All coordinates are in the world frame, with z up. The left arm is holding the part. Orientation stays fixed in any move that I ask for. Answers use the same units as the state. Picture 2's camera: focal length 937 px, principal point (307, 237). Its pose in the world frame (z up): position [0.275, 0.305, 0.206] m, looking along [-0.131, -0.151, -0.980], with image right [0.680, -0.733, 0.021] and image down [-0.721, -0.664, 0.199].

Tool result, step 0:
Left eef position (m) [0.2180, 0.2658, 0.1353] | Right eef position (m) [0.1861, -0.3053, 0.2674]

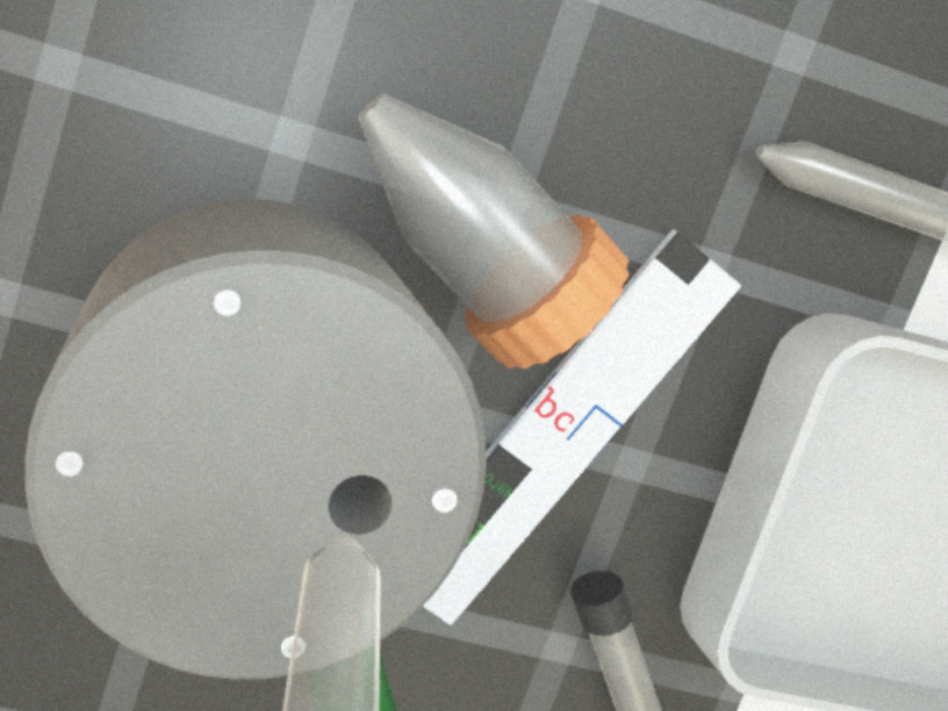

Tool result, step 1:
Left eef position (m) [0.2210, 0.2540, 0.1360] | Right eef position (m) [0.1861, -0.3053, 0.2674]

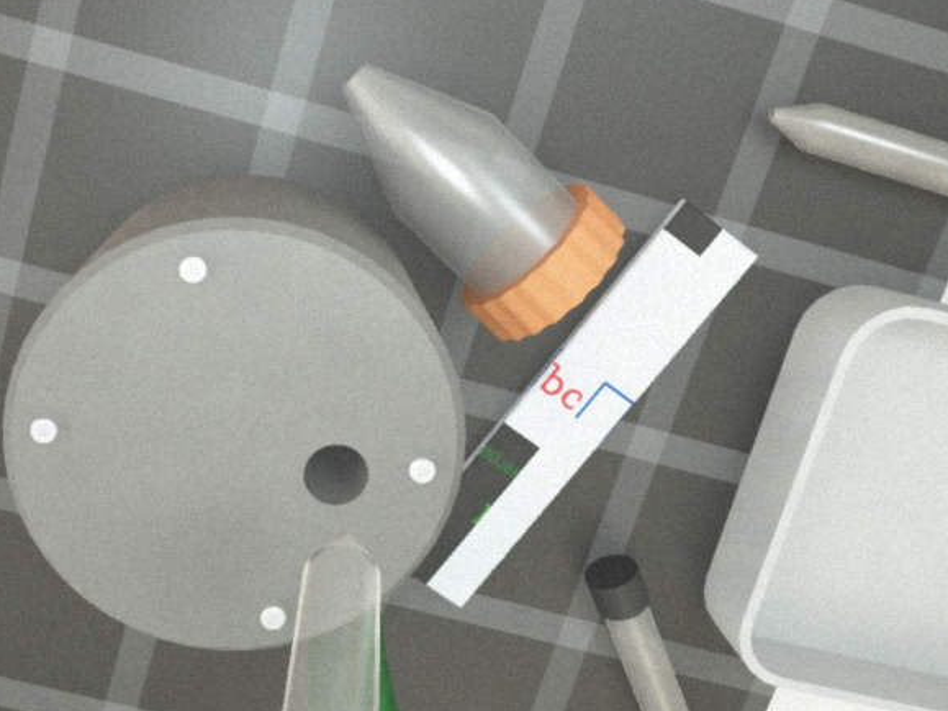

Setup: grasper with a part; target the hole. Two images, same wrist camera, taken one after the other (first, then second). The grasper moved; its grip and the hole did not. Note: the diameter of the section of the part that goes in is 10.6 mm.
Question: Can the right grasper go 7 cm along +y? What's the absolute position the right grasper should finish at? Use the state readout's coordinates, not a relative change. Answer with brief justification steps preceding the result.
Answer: Now at [0.1861, -0.3053, 0.2674]
Move by [0.0000, 0.0700, 0.0000]
x: 0.1861 + 0.0000 = 0.1861
y: -0.3053 + 0.0700 = -0.2353
z: 0.2674 + 0.0000 = 0.2674
So: [0.1861, -0.2353, 0.2674]
